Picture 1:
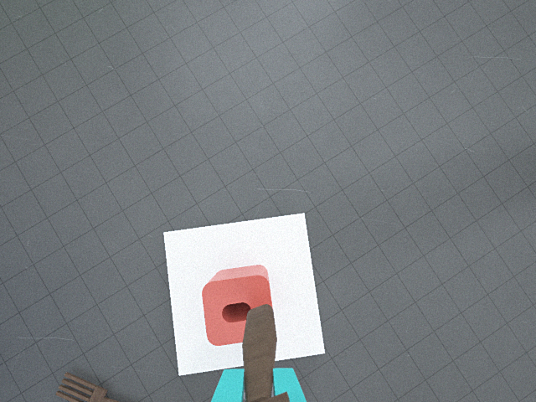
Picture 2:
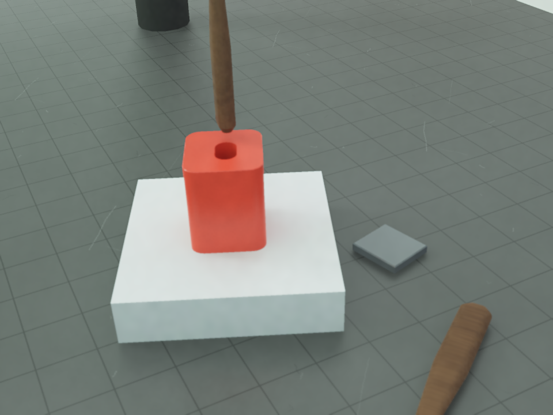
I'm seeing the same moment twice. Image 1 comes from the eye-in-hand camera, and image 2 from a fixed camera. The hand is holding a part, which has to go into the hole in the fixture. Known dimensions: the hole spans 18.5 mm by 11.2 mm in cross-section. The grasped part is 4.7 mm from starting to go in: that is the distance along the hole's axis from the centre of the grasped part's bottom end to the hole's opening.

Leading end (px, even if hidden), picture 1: (260, 311)
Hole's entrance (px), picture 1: (236, 312)
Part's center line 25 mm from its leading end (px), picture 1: (260, 326)
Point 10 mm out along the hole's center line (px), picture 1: (235, 317)
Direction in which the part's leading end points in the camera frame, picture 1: [-0.02, 0.08, 1.00]
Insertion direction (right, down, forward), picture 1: [-0.02, 0.08, 1.00]
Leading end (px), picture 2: (226, 129)
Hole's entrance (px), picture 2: (225, 150)
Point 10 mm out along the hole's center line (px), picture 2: (224, 132)
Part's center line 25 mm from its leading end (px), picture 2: (222, 83)
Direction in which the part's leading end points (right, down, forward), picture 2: [0.03, 0.84, 0.54]
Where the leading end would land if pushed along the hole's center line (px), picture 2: (226, 137)
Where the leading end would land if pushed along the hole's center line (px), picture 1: (260, 309)

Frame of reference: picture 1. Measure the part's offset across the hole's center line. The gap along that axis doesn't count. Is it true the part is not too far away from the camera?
Yes

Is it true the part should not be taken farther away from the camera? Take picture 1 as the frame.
No

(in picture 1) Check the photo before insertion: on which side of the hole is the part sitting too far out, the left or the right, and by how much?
The right, 14.3 mm

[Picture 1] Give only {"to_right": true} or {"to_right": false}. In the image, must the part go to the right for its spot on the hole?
{"to_right": false}

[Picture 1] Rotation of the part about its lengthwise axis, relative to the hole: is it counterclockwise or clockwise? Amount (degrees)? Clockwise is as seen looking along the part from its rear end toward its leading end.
12 deg counterclockwise

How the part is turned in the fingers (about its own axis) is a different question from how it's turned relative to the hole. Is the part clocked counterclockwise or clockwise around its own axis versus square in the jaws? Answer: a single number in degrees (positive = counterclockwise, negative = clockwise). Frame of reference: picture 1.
20

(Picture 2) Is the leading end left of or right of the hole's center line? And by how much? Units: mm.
1.1 mm right

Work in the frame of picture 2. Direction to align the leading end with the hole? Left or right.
Left

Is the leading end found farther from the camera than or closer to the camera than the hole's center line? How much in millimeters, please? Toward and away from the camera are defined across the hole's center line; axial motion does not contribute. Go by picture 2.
14.8 mm farther

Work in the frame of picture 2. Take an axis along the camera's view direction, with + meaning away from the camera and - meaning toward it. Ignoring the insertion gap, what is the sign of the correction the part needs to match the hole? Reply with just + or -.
-
